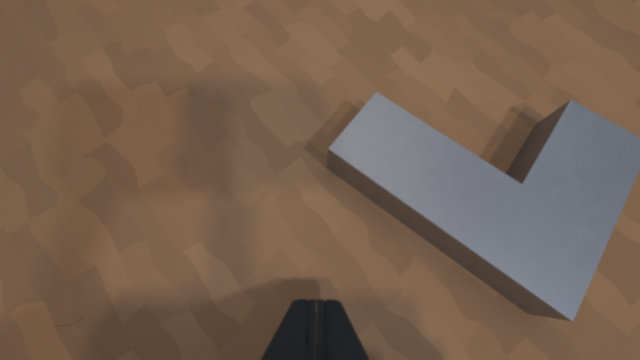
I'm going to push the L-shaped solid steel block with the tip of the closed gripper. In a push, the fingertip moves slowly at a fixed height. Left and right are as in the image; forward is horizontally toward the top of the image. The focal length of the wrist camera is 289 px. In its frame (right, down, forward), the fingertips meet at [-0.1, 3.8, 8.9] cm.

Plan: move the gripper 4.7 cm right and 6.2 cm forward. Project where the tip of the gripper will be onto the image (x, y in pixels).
[440, 126]

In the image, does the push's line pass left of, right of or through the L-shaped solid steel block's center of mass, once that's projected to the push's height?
Left of it

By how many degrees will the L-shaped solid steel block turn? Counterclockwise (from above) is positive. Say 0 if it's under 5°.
-36

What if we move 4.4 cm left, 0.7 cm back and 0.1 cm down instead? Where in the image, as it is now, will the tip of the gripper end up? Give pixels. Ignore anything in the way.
[169, 329]
